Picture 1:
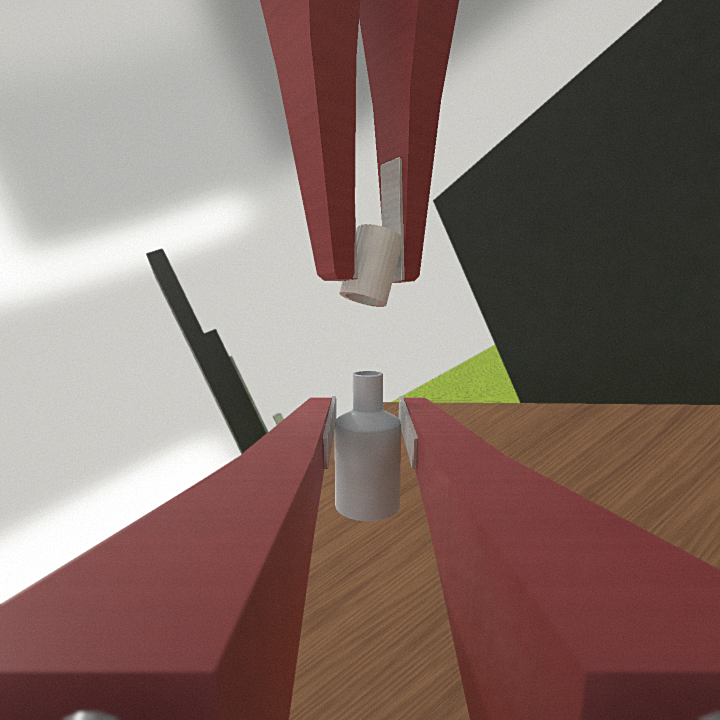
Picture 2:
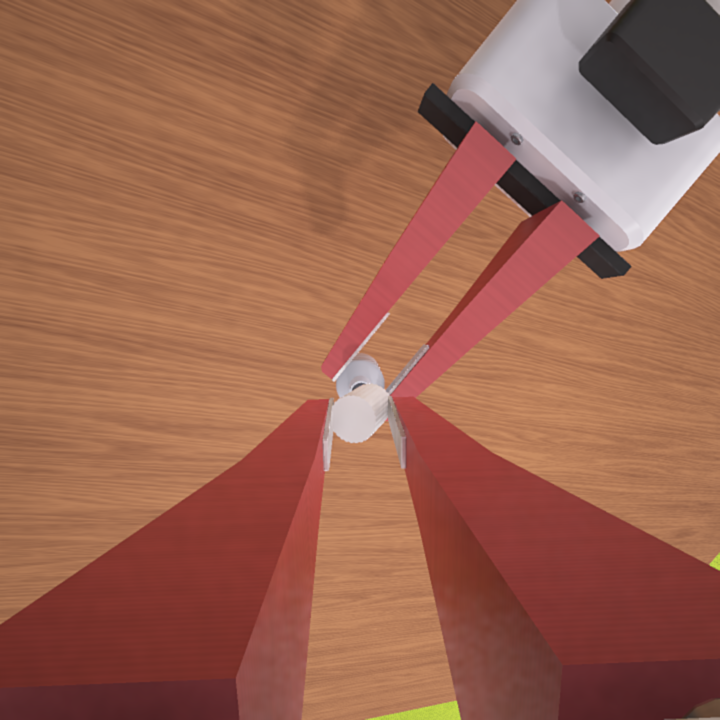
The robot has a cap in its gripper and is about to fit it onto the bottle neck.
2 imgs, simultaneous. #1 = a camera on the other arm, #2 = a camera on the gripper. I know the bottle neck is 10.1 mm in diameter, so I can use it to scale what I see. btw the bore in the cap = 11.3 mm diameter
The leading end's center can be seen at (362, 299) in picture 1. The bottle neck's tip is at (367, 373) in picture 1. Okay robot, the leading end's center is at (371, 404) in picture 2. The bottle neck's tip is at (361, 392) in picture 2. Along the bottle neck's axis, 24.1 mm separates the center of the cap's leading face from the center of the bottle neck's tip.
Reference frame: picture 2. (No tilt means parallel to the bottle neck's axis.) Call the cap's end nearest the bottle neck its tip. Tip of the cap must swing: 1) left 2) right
1
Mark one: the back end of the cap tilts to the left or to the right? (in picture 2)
left
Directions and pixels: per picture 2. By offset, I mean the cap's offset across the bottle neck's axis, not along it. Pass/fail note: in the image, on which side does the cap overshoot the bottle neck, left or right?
Right
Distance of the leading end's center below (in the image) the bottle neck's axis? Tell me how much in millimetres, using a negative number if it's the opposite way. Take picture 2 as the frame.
-0.8
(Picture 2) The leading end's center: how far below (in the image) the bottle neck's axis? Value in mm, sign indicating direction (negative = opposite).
-0.8
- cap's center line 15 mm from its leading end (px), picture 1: (374, 254)
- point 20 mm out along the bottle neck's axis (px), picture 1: (368, 312)
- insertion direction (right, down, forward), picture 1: [0.00, 0.99, 0.15]
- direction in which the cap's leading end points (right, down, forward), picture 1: [-0.25, 0.97, -0.04]
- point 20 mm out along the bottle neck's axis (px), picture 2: (362, 403)
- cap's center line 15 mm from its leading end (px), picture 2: (358, 414)
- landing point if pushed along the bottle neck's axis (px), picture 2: (368, 390)
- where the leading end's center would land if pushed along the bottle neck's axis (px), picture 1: (362, 374)
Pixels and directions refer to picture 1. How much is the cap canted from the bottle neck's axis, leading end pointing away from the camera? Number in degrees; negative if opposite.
-12
